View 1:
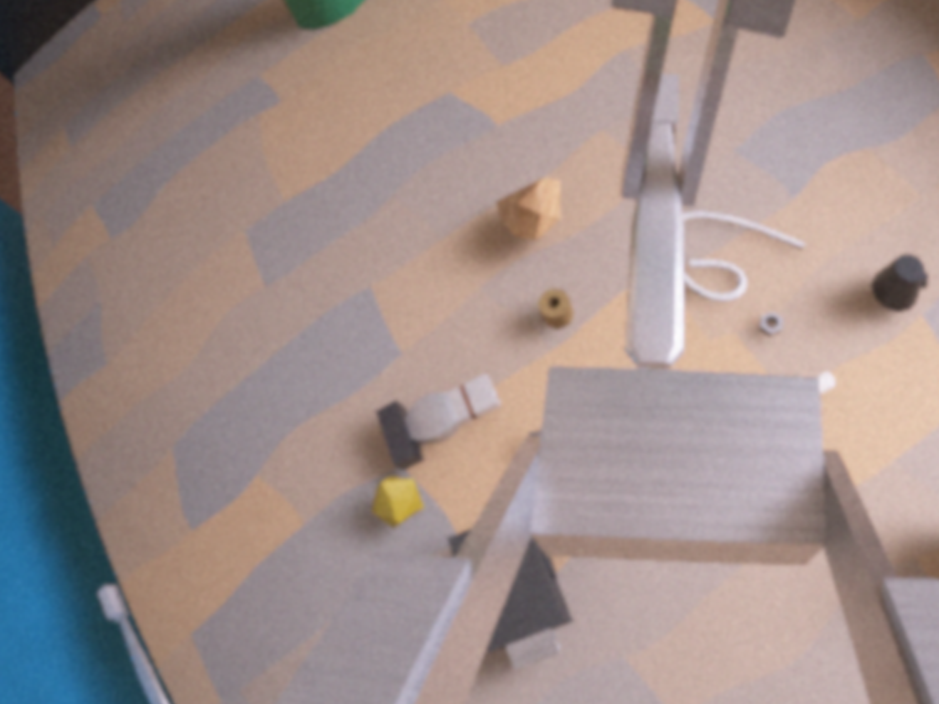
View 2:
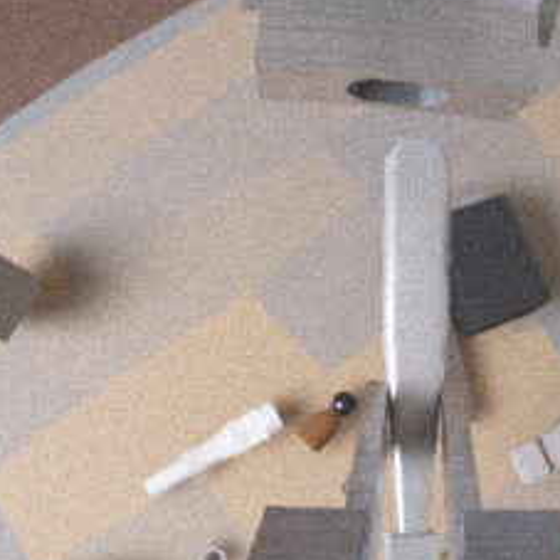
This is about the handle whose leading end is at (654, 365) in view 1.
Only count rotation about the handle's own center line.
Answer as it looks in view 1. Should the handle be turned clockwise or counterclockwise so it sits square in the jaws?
Clockwise
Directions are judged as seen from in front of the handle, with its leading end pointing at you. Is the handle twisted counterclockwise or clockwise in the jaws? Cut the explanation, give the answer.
Counterclockwise
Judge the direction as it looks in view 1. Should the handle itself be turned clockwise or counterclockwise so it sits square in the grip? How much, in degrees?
10° clockwise
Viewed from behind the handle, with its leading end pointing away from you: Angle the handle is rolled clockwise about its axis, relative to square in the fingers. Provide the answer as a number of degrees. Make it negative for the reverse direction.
10
